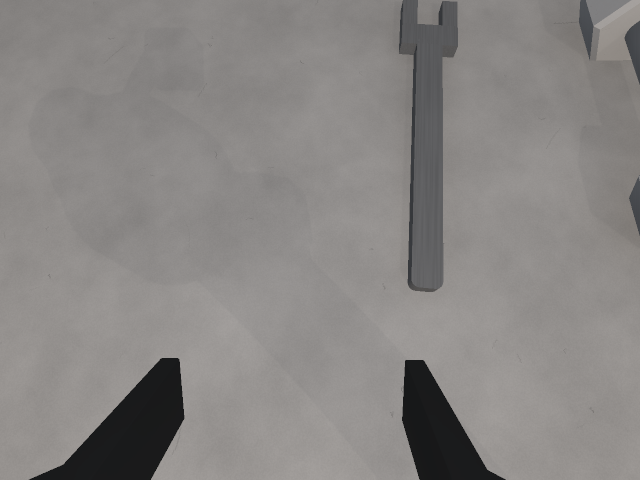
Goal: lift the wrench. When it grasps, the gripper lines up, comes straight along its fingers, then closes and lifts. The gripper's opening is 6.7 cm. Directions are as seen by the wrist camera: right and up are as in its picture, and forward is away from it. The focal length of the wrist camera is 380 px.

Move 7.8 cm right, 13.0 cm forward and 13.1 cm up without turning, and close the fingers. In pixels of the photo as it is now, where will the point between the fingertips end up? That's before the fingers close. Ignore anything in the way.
(427, 108)

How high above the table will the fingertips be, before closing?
1.1 cm

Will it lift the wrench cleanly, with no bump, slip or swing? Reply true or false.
true
